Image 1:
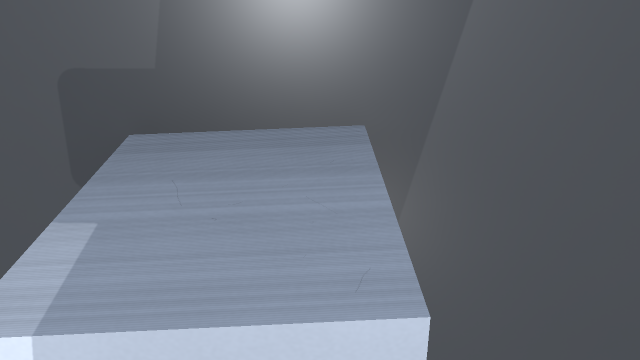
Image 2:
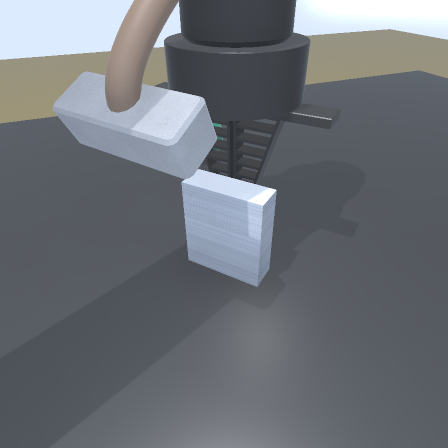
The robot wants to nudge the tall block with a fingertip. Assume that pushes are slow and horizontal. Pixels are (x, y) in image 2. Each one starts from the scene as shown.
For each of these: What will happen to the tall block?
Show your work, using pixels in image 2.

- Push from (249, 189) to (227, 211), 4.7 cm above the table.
Center of mass: (228, 228)
The push is 4.7 cm up, and the edge of the base is 1.0 cm past the center of mass.
Tipping takes table friction over about 0.2, and most tables have more.
Answer: It starts to tip over.

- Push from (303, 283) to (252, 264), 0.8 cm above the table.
Center of mass: (228, 228)
The line of the push goes through the center of mass.
That leaves almost no lever to turn it.
Answer: It slides along with almost no turn.

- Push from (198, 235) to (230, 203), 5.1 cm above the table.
Center of mass: (228, 228)
The push is 5.1 cm up, and the edge of the base is 1.0 cm past the center of mass.
Tipping takes table friction over about 0.2, and most tables have more.
Answer: It starts to tip over.
